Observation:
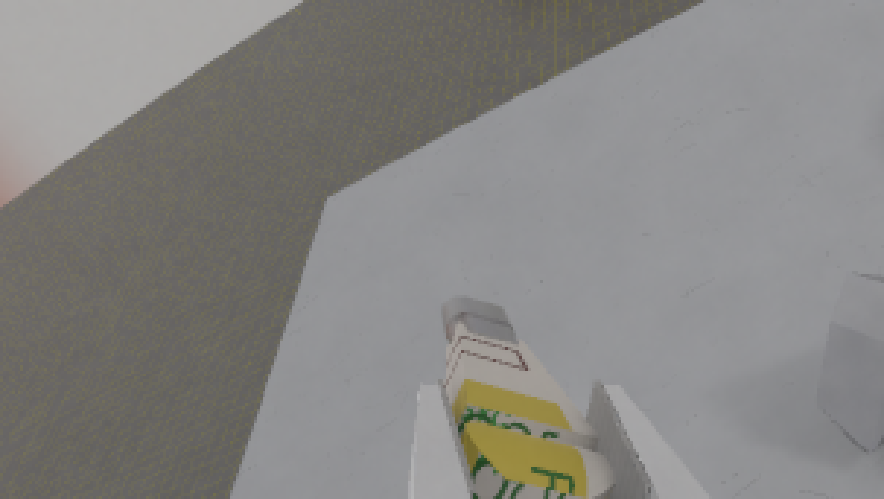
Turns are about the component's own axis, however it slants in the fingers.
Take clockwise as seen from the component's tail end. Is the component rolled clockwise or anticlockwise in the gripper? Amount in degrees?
Clockwise, 15.9 degrees
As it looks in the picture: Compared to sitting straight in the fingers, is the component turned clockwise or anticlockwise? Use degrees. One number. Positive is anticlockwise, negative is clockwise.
-15.9
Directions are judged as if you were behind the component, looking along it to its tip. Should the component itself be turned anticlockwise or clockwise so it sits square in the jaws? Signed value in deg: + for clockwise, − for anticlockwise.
-15.9
